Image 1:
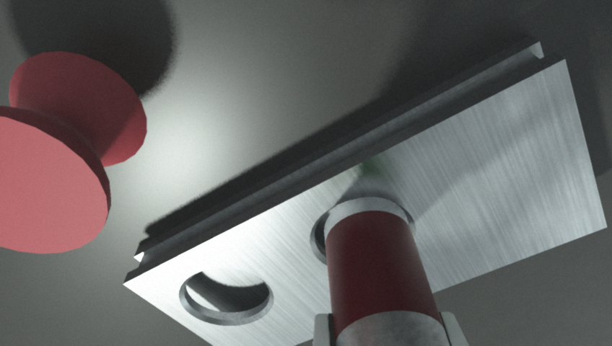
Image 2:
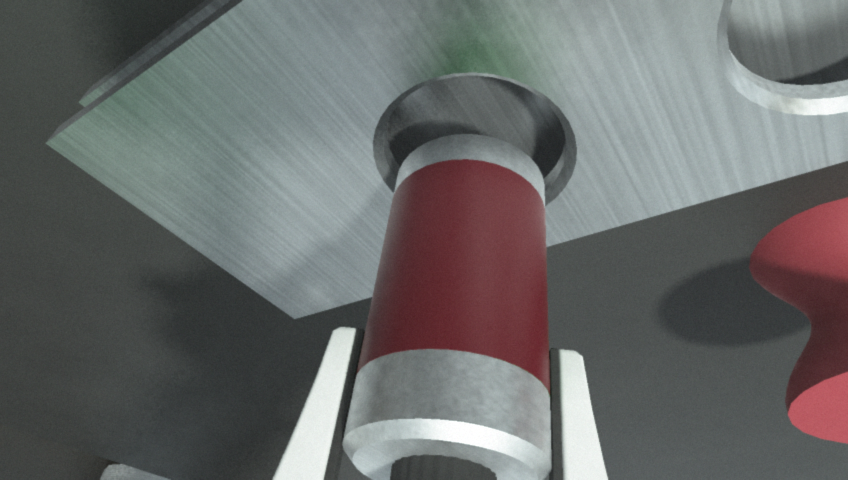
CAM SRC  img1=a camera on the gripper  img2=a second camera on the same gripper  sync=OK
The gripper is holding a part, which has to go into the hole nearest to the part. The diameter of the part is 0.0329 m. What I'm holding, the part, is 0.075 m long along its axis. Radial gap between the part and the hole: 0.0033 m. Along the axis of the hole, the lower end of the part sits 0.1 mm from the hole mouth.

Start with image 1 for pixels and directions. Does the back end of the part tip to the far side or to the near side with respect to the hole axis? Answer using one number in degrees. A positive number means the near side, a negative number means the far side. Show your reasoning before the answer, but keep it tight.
If it were straight, the part would be seen about 45° from end-on
It's seen about 45° from end-on
Its back end leans 45 - 45 = 0°
Answer: 0

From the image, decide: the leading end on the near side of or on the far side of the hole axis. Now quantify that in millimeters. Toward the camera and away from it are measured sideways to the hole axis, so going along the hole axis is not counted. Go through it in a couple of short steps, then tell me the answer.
Image 1: leading end at (364, 225), hole at (362, 238)
Image 2: leading end at (470, 184), hole at (472, 159)
Let g be the gap along the axis, d the offset away from image 1's camera, and s the offset to the right in image 1
s ≈ 1.9 mm
In image 1 it looks -4.9 mm out along the axis: 0.73 g + 0.68 d - 0.01 s = -4.9
In image 2 it looks 5.7 mm out along the axis: 0.68 g - 0.71 d + 0.18 s = 5.7
Solving: g = 0.2 mm, d = -7.4 mm
Answer: Near side, 7.4 mm
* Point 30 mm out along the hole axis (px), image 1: (375, 300)
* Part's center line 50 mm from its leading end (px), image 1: (389, 342)
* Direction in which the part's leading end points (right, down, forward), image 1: [-0.03, -0.60, 0.80]
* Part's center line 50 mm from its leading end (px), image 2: (451, 393)
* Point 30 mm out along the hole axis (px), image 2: (462, 272)
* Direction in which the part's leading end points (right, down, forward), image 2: [0.12, -0.77, 0.62]
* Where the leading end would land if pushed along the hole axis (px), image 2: (470, 184)
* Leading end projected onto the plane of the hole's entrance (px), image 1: (364, 224)

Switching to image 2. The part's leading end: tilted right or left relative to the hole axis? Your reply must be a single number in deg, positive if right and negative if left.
0
